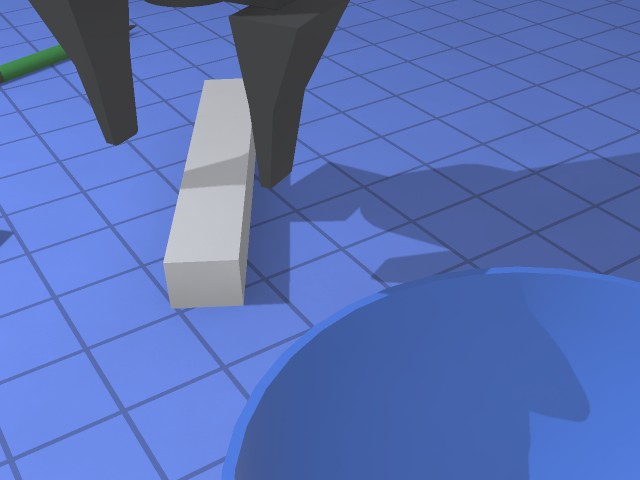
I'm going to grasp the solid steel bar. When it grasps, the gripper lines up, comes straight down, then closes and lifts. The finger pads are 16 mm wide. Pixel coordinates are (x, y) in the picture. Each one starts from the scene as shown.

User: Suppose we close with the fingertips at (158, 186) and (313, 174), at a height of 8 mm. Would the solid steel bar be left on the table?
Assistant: No

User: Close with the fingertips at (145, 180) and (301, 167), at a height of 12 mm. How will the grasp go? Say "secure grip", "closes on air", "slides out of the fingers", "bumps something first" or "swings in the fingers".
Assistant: secure grip

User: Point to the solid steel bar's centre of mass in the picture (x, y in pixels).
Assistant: (220, 173)

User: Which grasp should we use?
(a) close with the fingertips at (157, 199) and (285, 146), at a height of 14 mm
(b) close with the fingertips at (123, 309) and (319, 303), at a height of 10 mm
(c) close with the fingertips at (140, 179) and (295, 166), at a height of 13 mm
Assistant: (c)

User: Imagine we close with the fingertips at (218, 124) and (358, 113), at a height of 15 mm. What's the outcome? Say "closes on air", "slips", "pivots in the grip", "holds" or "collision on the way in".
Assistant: collision on the way in

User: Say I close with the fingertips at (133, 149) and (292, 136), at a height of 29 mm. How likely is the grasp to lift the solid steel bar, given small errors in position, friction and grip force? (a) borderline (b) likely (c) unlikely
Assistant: c

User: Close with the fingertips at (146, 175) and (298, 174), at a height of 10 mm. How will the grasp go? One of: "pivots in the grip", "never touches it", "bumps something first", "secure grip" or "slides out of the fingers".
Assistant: secure grip

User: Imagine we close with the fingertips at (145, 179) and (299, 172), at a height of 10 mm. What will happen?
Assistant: It's held firmly, and lifts cleanly.

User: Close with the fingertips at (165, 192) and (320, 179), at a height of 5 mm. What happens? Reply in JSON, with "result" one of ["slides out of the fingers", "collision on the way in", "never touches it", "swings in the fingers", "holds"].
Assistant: {"result": "holds"}
